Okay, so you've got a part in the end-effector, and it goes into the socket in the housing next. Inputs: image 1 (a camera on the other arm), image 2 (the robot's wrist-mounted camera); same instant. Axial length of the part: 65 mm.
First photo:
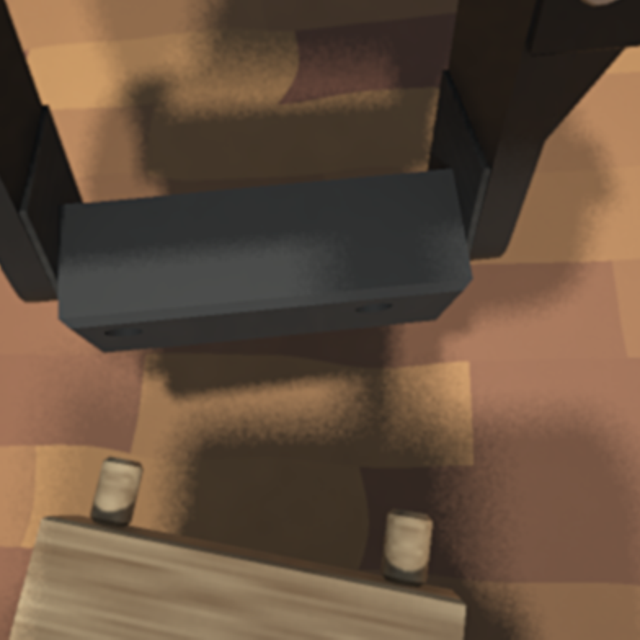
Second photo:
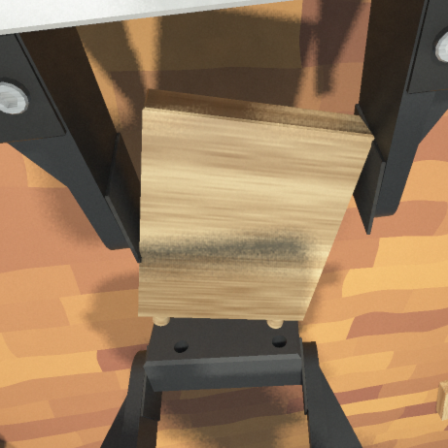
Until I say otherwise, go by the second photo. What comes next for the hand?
Tilt the part's tail end 15 degrees to the left and 4 degrees away from the viewer, pivoting on its tip. Twist it 7 degrees clockwise, as seen from its tail end. Move the part 1.8 mm to the right and 7.1 mm away from the viewer. Then push it straight in.
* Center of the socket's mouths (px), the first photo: [249, 320]
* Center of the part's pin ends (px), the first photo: [262, 484]
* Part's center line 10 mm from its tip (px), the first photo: [245, 582]
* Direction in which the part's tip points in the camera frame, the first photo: [0.17, -0.93, 0.32]
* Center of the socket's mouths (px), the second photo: [229, 344]
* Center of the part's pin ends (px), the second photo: [219, 321]
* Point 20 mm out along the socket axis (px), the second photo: [221, 303]
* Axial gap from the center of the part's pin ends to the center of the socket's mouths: 20.3 mm
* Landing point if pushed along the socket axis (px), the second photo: [228, 363]
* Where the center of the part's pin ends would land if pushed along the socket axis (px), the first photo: [247, 306]

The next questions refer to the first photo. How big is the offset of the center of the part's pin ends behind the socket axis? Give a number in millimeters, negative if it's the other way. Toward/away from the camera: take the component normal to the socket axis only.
-7.3

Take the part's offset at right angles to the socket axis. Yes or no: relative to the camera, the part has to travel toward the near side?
No

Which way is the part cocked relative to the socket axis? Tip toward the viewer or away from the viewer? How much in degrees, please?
0 degrees
